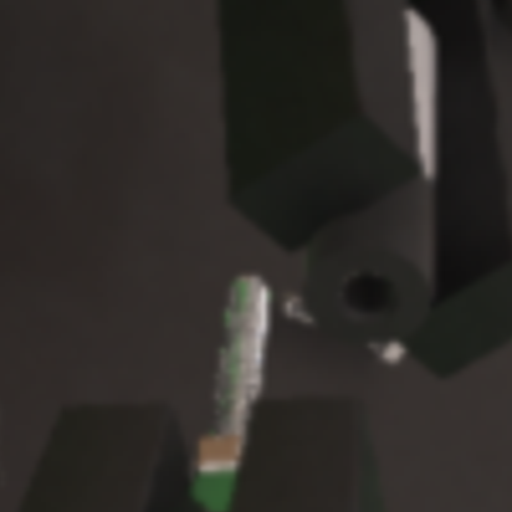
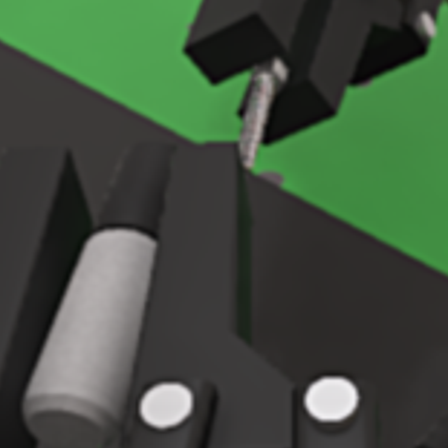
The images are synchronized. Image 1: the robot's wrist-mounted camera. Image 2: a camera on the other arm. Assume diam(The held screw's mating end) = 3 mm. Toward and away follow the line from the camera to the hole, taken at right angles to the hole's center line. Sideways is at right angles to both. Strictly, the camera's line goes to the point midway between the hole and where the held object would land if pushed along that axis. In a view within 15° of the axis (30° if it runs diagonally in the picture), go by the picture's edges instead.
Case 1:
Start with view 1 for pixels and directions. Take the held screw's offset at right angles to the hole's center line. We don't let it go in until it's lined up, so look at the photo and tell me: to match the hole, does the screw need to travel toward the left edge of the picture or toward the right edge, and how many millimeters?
Toward the right edge, 9.2 mm
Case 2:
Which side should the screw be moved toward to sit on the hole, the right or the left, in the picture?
right
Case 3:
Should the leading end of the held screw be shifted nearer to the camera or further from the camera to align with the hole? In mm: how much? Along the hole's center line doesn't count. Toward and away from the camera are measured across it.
3.4 mm further
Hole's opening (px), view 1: [367, 298]
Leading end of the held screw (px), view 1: [249, 291]
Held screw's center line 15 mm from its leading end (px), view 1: [232, 422]
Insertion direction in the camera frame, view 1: [-0.09, -0.67, 0.74]
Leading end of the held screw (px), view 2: [240, 170]
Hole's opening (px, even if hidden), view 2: [161, 170]
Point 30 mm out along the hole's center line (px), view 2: [211, 30]
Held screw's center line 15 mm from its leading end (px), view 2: [260, 99]
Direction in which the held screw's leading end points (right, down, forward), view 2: [-0.08, 0.69, -0.72]
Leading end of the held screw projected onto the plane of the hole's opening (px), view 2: [233, 195]
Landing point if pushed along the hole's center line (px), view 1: [253, 253]
